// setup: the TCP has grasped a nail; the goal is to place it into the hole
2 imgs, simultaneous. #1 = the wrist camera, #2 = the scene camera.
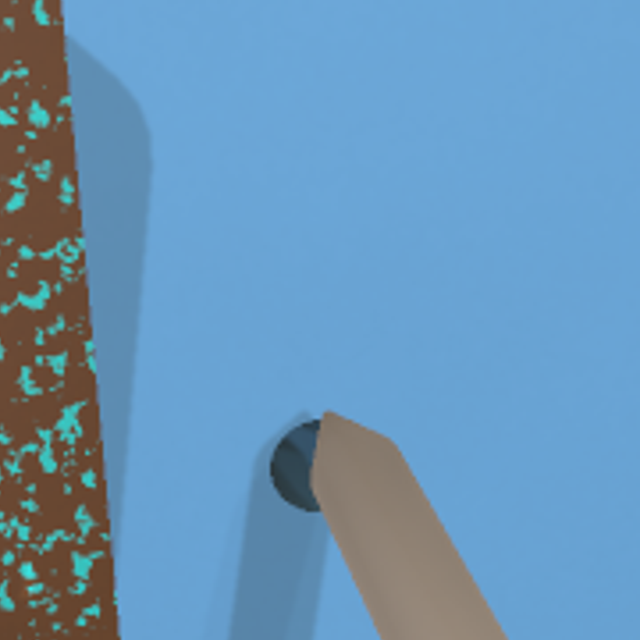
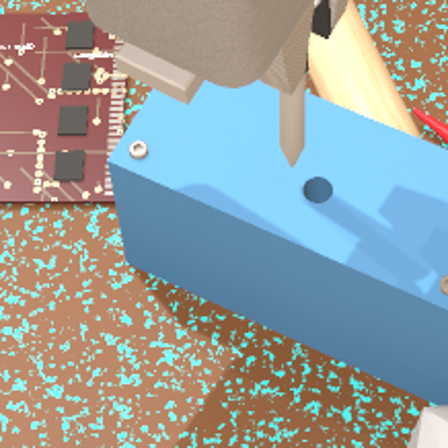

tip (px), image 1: (328, 417)
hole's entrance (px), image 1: (321, 466)
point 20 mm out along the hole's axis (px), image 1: (360, 613)
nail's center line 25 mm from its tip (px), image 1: (424, 604)
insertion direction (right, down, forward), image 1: [-0.04, -0.51, 0.86]
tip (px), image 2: (292, 166)
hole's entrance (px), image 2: (317, 190)
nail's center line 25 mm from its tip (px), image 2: (292, 100)
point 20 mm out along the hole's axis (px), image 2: (316, 144)
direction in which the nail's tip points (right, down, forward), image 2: [0.03, 0.70, 0.71]
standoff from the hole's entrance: 6 mm
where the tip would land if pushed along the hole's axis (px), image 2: (292, 179)
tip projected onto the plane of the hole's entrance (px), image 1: (317, 378)
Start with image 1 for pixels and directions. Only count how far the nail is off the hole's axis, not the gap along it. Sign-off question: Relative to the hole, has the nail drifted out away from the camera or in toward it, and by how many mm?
In toward the camera, 6 mm
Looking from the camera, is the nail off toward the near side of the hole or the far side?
Near side
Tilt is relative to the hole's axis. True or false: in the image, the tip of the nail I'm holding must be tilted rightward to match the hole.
True
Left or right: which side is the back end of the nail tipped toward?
Right
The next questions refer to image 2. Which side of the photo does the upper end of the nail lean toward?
The right.
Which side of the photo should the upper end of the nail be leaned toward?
The left.
